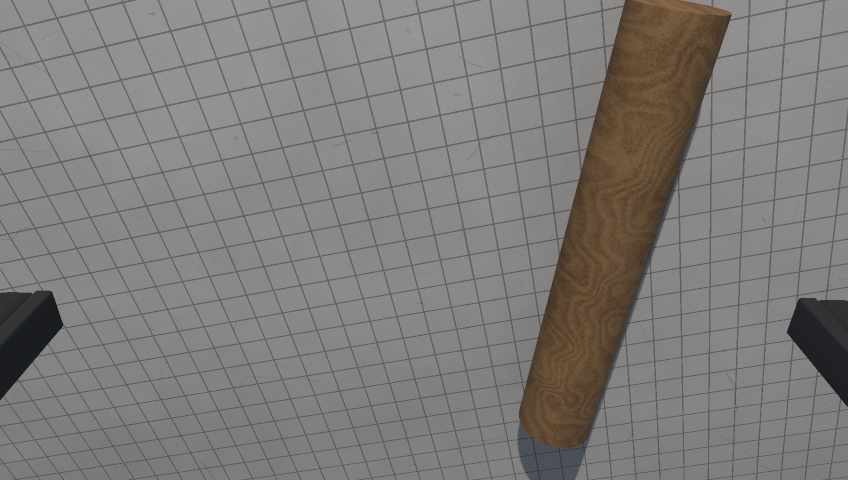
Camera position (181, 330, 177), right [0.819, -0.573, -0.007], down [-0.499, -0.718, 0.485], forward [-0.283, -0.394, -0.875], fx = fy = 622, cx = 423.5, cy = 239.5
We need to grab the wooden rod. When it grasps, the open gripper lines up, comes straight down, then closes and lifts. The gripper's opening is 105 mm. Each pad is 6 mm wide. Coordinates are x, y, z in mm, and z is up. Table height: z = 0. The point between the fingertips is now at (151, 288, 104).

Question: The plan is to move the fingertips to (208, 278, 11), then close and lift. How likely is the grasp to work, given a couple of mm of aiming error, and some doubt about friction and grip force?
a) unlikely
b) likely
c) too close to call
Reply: b

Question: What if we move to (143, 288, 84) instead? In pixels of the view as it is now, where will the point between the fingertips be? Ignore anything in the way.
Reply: (385, 267)

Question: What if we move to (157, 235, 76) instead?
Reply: (590, 389)
